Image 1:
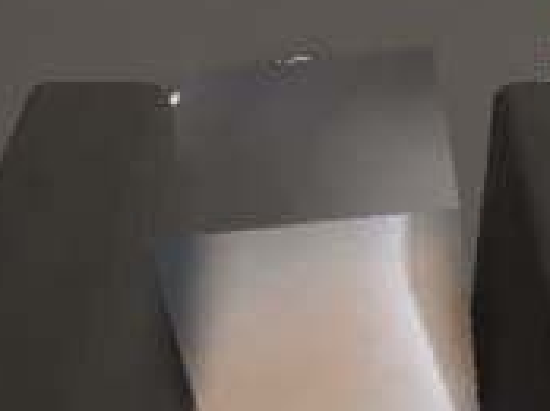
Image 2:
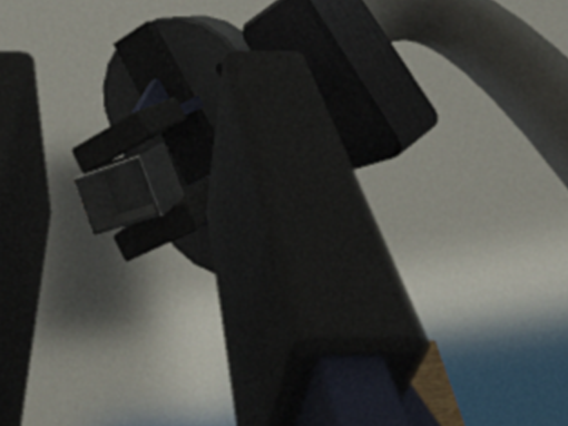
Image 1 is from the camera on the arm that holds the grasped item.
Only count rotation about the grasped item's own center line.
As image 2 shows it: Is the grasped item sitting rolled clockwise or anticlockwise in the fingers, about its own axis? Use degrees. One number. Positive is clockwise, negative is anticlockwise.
+8
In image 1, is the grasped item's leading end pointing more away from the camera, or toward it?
Away
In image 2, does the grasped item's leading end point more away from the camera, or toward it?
Toward
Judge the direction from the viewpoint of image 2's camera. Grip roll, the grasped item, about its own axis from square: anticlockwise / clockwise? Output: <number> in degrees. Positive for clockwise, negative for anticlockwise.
+8
